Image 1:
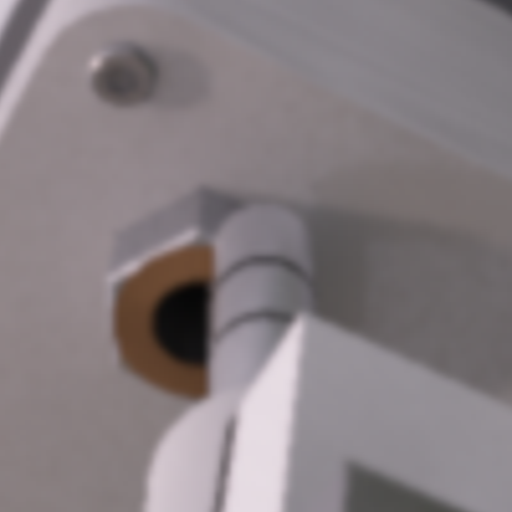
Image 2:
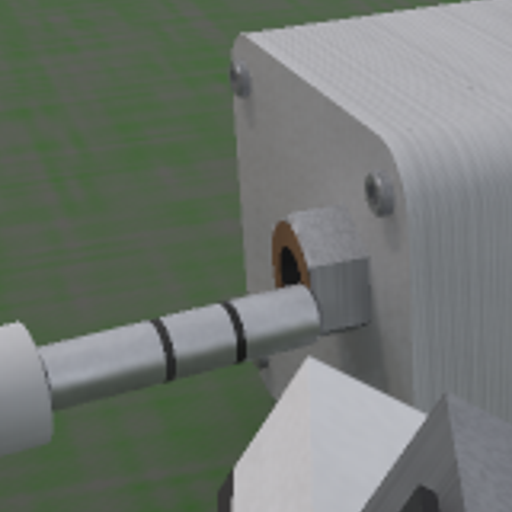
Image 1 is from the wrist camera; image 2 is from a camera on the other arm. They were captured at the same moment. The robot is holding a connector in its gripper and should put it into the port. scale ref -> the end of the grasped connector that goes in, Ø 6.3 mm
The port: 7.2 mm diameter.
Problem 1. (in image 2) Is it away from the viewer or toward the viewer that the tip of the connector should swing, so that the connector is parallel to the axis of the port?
toward
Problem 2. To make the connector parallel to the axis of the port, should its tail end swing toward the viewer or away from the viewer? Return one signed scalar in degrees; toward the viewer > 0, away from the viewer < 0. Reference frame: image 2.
-5
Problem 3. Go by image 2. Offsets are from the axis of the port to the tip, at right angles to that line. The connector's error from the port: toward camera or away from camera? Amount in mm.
Toward camera, 6.9 mm.
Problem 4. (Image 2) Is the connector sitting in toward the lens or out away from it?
in
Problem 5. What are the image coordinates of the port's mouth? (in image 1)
(202, 323)
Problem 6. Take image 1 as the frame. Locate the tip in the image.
(262, 241)
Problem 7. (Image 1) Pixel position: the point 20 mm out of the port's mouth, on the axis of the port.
(176, 509)
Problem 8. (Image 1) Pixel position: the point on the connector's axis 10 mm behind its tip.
(263, 309)
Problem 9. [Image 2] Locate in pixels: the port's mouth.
(291, 278)
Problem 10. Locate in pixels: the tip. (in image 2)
(314, 311)
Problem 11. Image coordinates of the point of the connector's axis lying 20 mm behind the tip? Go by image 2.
(130, 358)
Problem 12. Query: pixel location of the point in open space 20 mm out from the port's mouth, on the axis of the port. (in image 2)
(107, 314)
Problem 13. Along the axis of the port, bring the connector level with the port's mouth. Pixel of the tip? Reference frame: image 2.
(317, 311)
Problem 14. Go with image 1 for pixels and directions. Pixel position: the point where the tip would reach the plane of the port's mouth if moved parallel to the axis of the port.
(262, 239)
